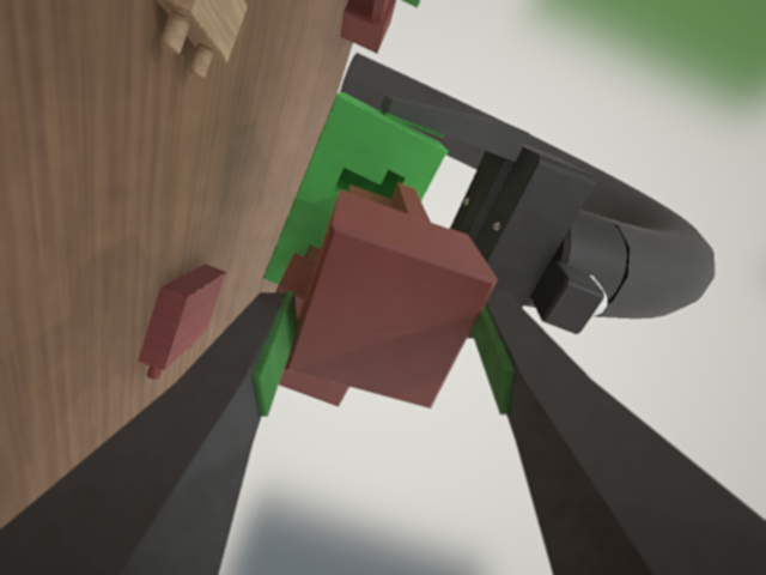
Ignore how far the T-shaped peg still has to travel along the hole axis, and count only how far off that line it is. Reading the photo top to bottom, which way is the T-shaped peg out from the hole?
Toward the bottom
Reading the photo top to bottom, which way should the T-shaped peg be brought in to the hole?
Toward the top
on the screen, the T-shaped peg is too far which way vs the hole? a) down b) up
a
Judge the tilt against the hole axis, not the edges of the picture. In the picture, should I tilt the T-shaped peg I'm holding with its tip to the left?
No
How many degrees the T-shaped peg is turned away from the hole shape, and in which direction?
5.5° counterclockwise
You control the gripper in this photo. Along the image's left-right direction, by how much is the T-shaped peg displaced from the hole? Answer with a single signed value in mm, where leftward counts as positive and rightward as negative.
-5 mm
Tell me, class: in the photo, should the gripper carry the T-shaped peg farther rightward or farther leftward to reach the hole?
It should carry it farther leftward.
